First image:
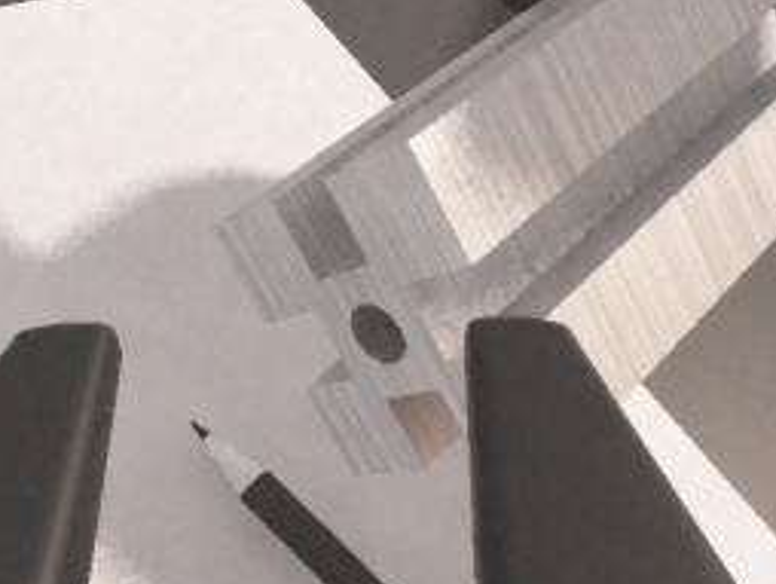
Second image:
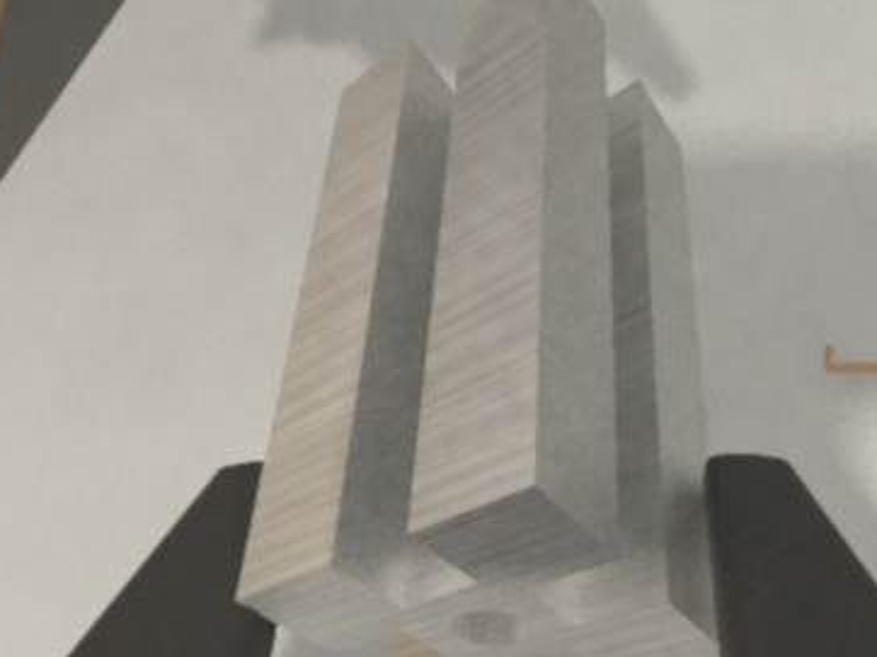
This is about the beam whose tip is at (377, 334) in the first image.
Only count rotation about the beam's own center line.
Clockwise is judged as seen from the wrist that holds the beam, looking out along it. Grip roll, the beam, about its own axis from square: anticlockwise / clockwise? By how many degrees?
anticlockwise, 32.0 degrees

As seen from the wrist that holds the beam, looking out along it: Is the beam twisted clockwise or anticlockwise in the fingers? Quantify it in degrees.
anticlockwise, 32.0 degrees

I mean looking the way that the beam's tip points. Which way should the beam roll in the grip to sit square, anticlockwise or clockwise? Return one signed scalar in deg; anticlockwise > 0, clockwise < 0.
-32.0

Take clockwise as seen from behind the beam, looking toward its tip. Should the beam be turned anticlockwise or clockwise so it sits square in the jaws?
clockwise
